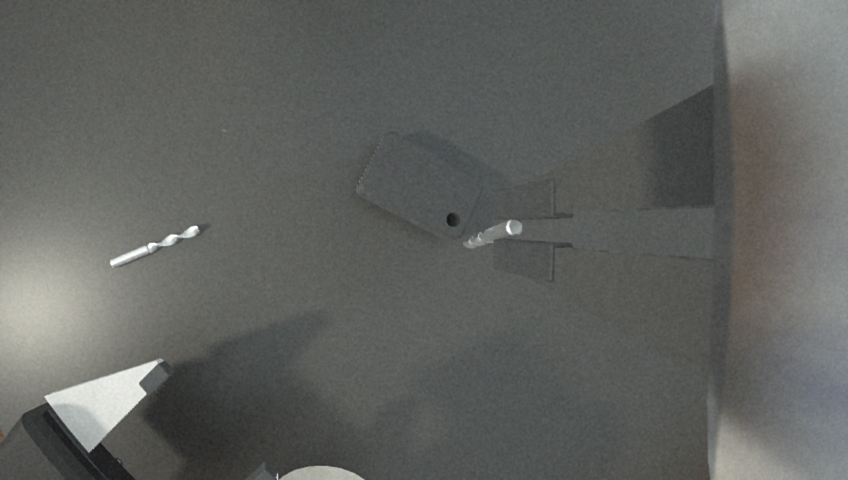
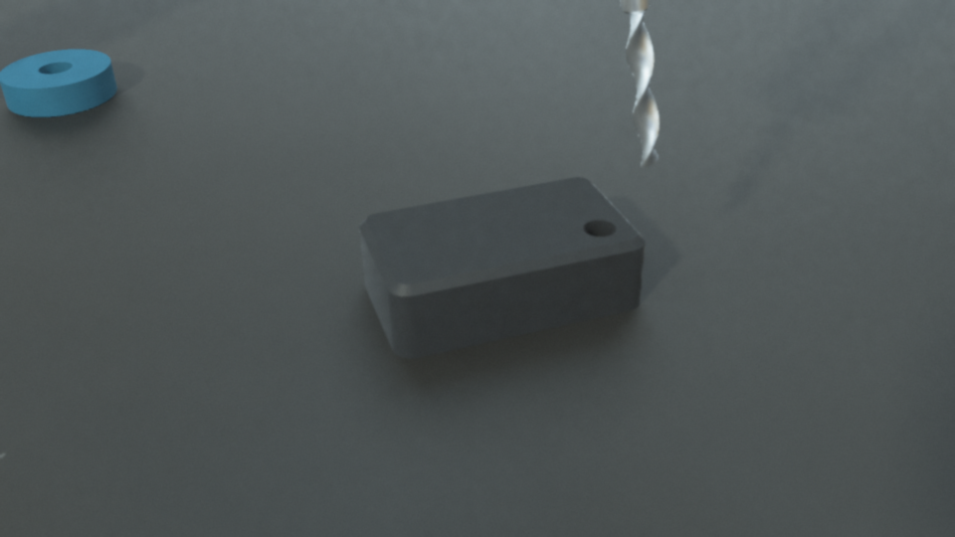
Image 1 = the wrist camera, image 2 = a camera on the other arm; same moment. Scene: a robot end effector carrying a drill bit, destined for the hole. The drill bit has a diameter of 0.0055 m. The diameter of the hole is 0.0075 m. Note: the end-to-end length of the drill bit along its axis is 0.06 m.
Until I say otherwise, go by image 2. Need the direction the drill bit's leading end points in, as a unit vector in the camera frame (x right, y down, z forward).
[0.18, 0.82, 0.54]
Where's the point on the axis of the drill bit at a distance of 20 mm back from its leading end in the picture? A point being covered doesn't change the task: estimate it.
[641, 72]
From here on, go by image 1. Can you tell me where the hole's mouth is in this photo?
[453, 219]
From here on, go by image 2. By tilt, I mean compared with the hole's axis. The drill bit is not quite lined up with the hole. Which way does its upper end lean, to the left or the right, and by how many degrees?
To the left, 9°
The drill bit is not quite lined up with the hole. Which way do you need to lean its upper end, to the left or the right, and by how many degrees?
To the right, 9°
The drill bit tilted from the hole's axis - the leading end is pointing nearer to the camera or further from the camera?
further
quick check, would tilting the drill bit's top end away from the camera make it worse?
no
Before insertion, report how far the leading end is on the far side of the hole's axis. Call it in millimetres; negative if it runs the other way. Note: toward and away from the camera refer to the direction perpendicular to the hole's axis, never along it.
-6.7
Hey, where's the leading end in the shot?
[649, 162]
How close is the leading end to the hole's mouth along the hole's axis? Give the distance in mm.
20.7 mm
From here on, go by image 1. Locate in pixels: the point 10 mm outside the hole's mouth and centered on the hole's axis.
[459, 218]
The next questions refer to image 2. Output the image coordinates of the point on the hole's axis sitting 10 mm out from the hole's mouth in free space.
[601, 189]
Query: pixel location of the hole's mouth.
[599, 228]
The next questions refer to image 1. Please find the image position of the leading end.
[468, 243]
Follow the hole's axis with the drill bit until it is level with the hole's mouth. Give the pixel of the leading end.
[454, 242]
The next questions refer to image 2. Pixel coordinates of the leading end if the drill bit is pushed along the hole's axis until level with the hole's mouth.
[642, 246]
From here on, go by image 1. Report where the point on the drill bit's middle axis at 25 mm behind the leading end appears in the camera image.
[483, 238]
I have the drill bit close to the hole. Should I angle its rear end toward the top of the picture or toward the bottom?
Bottom
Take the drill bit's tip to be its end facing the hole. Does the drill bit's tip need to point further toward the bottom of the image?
No
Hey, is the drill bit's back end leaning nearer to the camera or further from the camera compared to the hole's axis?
nearer
